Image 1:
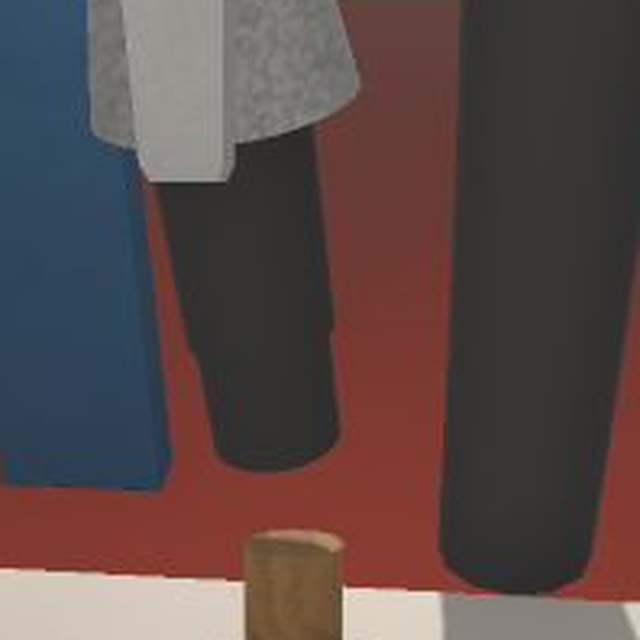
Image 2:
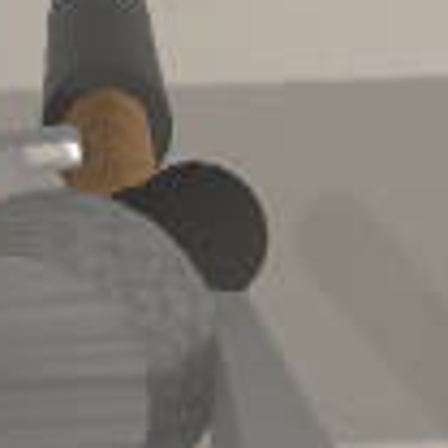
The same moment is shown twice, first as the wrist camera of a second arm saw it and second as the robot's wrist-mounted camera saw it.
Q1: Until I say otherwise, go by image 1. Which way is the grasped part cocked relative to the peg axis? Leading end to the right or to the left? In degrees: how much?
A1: 8° right
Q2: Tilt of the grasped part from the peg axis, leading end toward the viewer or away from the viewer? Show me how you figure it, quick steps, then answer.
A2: If it were straight, the grasped part would be seen about 79° from end-on
It's seen about 60° from end-on
Its rear end leans 79 - 60 = 19° toward the viewer, so its leading end points away from the viewer
Answer: away
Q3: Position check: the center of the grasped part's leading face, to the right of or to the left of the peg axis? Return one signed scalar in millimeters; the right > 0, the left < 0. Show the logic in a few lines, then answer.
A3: Leading end at (277, 439), peg at (293, 543)
Gap along the axis ≈ 12.2 mm
Pushed straight on, it lands at (277, 523)
Its miss has a component of 15.5 px to the left
Scale that way ≈ 7.05 px/mm
Offset = 15.5 / 7.05 = 2.2 mm
Answer: -2.2
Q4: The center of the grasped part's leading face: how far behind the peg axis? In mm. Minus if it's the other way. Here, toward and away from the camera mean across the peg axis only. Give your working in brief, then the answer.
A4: Image 1: leading end at (277, 439), peg at (293, 543)
Image 2: leading end at (198, 233), peg at (114, 235)
Let g be the gap along the axis, d the offset away from image 1's camera, and s the offset to the right in image 1
s ≈ -2.2 mm
In image 1 it looks 14.7 mm out along the axis: 0.96 g + 0.27 d = 14.7
In image 2 it looks 10.5 mm across the axis (right is positive): 0.99 d + 0.14 s = 10.5
Solving: g = 12.2 mm, d = 10.9 mm
Answer: 10.9
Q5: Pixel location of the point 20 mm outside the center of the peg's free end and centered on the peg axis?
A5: (293, 395)
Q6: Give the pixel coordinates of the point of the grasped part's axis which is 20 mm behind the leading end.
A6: (256, 305)
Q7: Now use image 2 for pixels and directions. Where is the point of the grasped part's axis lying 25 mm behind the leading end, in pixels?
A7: (134, 288)
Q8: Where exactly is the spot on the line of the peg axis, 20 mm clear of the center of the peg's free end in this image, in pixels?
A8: (118, 288)
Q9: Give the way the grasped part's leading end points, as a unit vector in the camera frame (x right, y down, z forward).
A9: [0.36, -0.29, 0.89]
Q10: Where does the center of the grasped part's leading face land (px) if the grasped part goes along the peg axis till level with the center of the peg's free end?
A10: (191, 203)
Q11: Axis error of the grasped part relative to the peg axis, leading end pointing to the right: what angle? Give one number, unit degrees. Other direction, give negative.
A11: 20
